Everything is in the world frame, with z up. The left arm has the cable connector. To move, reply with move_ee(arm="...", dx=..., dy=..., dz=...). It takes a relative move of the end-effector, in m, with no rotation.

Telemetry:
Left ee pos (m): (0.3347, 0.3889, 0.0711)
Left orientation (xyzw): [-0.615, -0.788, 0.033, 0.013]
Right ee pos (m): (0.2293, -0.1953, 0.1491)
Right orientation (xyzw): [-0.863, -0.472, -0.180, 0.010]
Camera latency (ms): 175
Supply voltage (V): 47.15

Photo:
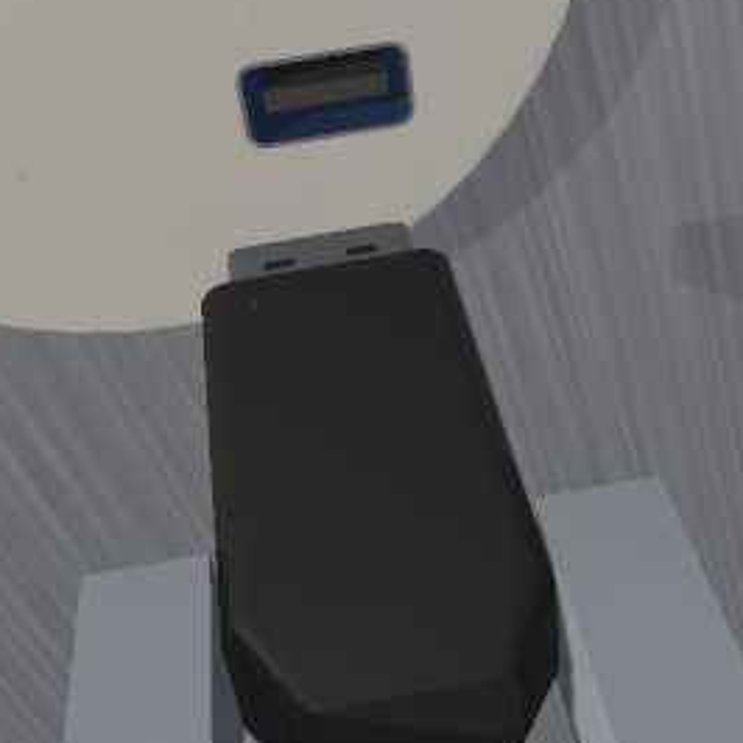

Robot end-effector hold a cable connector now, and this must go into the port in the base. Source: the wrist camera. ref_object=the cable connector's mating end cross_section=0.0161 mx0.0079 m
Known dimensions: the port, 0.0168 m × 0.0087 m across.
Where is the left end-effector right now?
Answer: (0.3347, 0.3889, 0.0711)
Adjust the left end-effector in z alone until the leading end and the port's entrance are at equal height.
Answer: move_ee(arm="left", dx=0.0000, dy=0.0000, dz=-0.0254)
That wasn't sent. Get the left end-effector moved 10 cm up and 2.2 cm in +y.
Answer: move_ee(arm="left", dx=0.0000, dy=0.0220, dz=0.1000)
